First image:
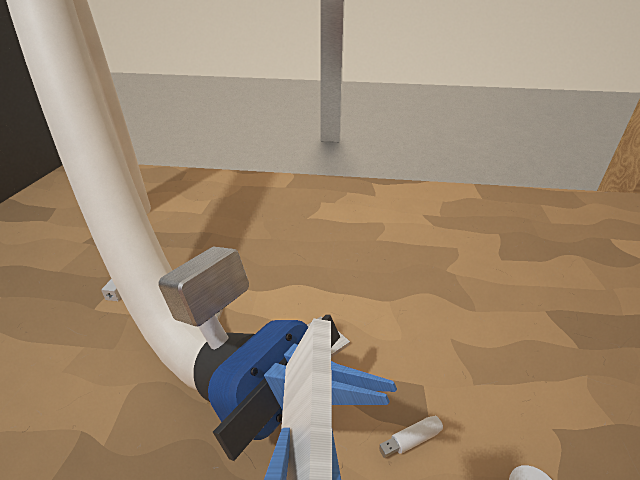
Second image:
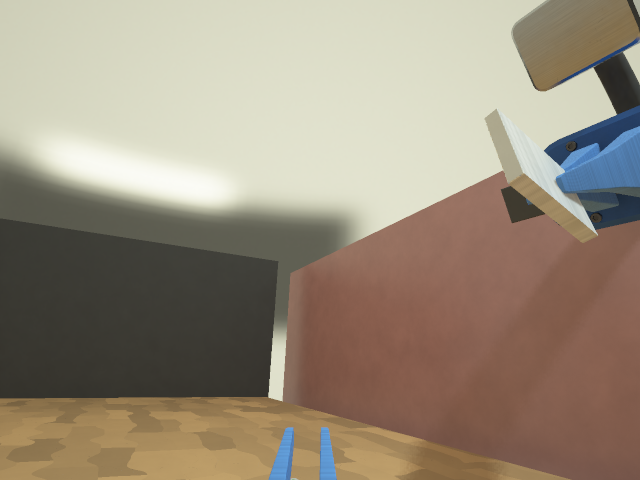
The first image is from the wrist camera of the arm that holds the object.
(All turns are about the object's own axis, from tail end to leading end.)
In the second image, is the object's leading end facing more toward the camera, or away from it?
toward
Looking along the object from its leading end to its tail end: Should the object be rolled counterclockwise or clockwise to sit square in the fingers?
clockwise
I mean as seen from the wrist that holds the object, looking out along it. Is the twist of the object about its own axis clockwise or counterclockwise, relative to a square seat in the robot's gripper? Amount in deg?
18° clockwise
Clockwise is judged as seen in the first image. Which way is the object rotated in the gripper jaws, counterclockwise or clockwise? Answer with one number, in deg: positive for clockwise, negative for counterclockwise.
18
